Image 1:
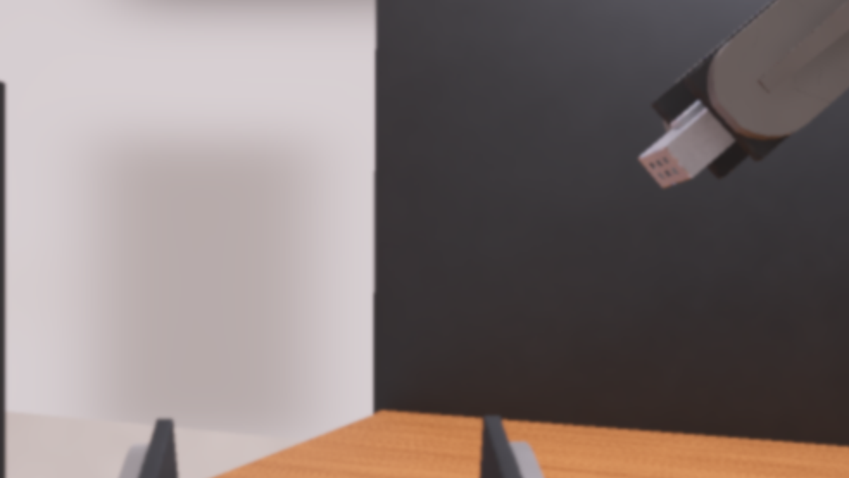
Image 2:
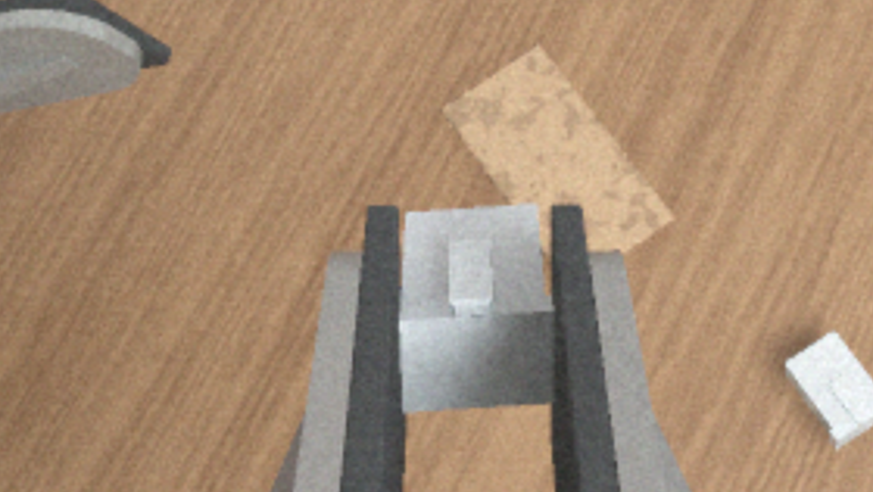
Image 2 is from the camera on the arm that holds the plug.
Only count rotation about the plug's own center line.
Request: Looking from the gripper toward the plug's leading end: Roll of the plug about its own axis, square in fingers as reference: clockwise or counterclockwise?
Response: Counterclockwise
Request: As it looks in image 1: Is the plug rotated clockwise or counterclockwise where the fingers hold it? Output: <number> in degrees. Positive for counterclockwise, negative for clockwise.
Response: -4
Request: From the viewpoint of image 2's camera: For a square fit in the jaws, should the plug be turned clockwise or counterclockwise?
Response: Clockwise
